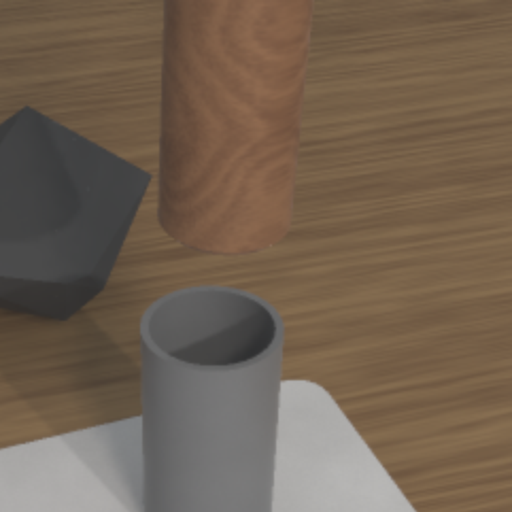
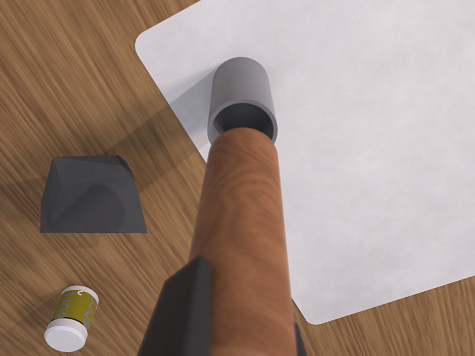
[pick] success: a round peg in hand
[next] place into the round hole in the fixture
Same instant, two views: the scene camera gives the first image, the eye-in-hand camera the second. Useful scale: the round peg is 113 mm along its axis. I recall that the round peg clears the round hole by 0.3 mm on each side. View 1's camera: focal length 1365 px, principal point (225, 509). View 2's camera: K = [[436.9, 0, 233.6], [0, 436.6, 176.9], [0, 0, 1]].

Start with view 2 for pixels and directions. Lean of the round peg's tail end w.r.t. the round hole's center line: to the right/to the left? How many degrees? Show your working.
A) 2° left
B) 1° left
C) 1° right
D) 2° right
Tip at (243, 157)
50 mm back along its center line: (239, 226)
If it were straight, that would be at (245, 230)
The difference has a component of 5.7 px to the left
At about 2.89 px/mm, that's 5.7 / 2.89 = 2.0 mm
Its tail end leans asin(2.0 / 50) = 2° that way, so its tip points to the right
Answer: A

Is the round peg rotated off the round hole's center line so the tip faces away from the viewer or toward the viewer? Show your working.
If it were straight, the round peg would be seen about 31° from end-on
It's seen about 29° from end-on
Its tail end leans 31 - 29 = 2° toward the viewer, so its tip points away from the viewer
Answer: away

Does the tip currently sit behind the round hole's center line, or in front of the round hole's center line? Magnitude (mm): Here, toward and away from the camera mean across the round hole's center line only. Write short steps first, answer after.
View 2: tip at (243, 157), round hole at (242, 131)
View 1: tip at (223, 225), round hole at (212, 326)
Let g be the gap along the axis, d the offset away from view 2's camera, and s the offset to the right in view 2
s ≈ -0.1 mm
In view 2 it looks 11.2 mm out along the axis: 0.46 g + 0.89 d = 11.2
In view 1 it looks 23.3 mm out along the axis: 0.81 g + 0.02 d - 0.59 s = 23.3
Solving: g = 28.7 mm, d = -2.3 mm
Answer: 2.3 mm in front
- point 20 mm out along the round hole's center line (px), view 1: (213, 257)
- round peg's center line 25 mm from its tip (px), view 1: (230, 124)
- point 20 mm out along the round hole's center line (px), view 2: (243, 151)
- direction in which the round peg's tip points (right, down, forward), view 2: [0.04, -0.52, 0.85]
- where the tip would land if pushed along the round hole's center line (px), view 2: (242, 127)
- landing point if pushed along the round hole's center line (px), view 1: (221, 327)

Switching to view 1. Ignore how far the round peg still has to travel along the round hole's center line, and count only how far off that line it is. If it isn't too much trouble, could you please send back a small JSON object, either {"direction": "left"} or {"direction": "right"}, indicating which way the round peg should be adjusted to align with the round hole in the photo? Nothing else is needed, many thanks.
{"direction": "left"}

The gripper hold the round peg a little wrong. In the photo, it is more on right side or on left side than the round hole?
Right side

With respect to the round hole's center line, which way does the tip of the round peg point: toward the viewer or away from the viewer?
toward

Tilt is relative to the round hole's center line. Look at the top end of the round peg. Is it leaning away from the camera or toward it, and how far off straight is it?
Away from the camera, 2 degrees
